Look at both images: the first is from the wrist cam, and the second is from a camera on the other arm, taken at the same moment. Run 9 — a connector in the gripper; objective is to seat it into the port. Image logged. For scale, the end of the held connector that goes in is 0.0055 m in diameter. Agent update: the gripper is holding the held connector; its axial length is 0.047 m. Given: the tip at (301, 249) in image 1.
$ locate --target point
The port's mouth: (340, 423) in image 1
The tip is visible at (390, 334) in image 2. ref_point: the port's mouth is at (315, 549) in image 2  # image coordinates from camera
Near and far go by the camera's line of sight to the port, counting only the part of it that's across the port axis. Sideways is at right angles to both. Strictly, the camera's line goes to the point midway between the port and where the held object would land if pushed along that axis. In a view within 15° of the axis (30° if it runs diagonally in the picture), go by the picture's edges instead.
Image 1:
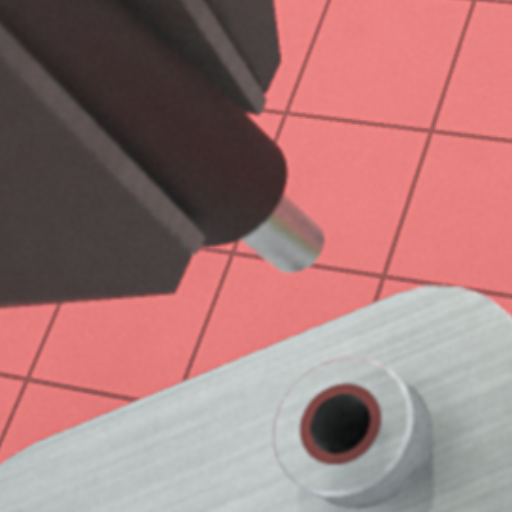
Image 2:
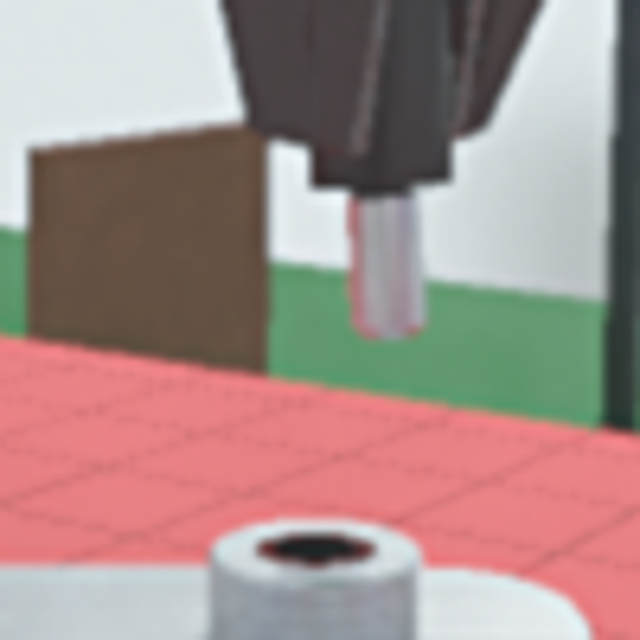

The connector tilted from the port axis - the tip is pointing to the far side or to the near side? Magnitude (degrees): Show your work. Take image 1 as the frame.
If it were straight, the connector would be seen about 38° from end-on
It's seen about 42° from end-on
Its back end leans 42 - 38 = 4° to the far side, so its tip points to the near side
Answer: 4° to the near side

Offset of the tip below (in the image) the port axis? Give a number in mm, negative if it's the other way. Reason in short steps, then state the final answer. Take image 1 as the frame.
Tip at (301, 249), port at (340, 423)
Gap along the axis ≈ 12.7 mm
Pushed straight in, it lands at (359, 305)
Its miss has a component of 104.1 px toward the top of the picture
Scale that way ≈ 10.07 px/mm
Offset = 104.1 / 10.07 = 10.3 mm
Answer: -10.3
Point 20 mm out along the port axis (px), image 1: (232, 352)
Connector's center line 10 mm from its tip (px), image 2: (383, 198)
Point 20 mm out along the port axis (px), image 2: (320, 261)
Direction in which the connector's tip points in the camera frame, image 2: [0.05, 0.99, 0.10]
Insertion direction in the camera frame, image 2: [-0.03, 0.99, 0.14]
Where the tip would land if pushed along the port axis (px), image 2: (386, 502)

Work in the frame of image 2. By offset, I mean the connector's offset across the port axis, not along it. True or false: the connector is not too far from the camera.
False
